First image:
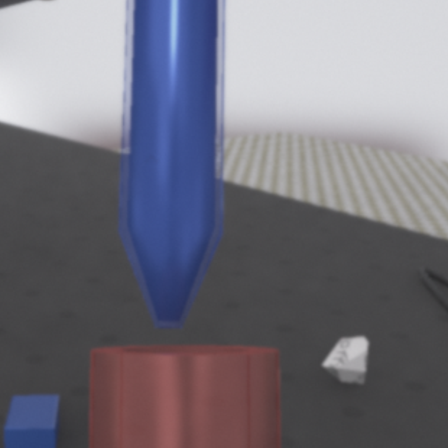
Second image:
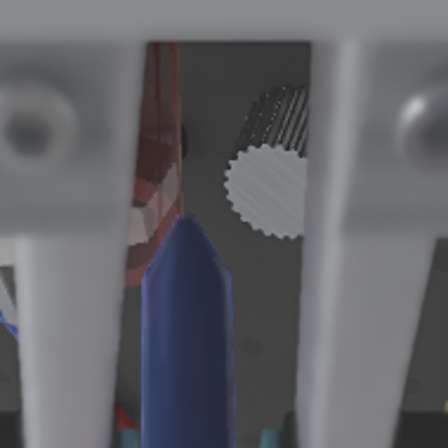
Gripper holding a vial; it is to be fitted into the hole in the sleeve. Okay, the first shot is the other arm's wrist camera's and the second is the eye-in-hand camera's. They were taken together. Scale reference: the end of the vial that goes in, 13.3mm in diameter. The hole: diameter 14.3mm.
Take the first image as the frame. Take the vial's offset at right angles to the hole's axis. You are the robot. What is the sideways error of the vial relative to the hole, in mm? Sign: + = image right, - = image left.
-1.9 mm

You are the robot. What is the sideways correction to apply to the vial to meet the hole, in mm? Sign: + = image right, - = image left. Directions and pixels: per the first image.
+1.9 mm

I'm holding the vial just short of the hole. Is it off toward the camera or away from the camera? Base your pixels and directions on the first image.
It's off away from the camera.

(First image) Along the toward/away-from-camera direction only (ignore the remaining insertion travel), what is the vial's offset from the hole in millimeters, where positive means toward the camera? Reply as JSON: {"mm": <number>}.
{"mm": -11.4}

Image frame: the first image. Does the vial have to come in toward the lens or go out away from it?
in
